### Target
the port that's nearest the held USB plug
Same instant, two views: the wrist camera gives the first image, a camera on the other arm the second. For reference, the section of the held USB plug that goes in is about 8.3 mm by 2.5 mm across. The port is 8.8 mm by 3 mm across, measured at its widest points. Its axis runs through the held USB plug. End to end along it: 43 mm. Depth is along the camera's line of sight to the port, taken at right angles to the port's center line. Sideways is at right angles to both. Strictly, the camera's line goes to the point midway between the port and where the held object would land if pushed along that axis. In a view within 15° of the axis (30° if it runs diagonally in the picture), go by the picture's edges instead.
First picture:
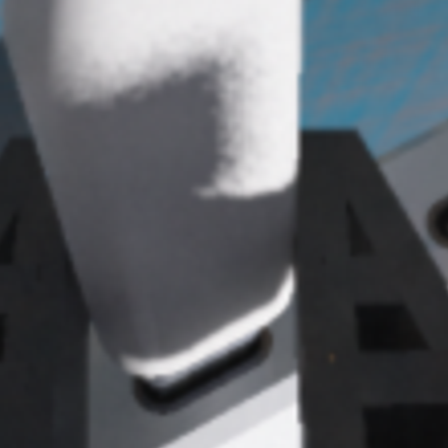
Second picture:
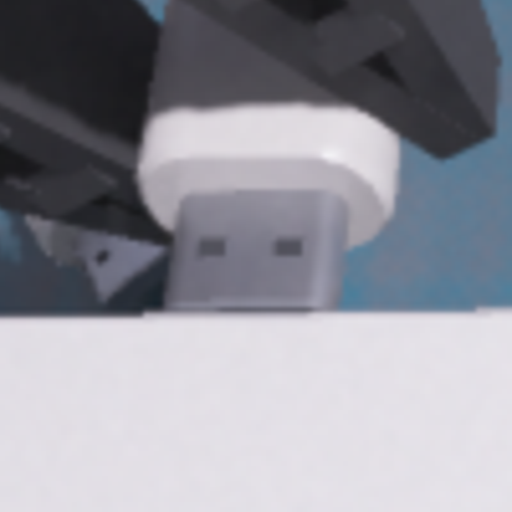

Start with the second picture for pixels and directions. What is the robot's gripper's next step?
It's lined up and straight, so slide it straight in.
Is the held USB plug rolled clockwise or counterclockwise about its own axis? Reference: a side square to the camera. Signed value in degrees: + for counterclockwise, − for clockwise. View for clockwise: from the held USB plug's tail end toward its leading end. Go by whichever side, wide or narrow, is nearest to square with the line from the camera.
-21
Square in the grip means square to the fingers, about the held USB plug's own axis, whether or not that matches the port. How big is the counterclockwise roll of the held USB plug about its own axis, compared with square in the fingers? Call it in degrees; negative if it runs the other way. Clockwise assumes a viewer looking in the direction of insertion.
29
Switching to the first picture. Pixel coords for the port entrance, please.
[202, 362]
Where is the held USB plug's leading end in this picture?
[200, 347]
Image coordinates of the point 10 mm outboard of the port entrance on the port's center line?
[194, 299]
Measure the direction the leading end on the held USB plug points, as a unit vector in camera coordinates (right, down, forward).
[0.00, 0.38, 0.93]
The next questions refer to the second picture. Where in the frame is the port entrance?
[244, 366]
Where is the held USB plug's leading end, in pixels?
[250, 321]
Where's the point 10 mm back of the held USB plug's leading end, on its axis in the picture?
[271, 156]
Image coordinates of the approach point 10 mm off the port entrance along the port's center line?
[265, 197]
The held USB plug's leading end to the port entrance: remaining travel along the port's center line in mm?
2.6 mm
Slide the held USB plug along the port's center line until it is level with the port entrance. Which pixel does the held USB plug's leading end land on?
[244, 367]
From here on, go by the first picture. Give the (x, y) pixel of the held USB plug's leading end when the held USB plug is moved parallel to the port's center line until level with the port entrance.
[202, 362]
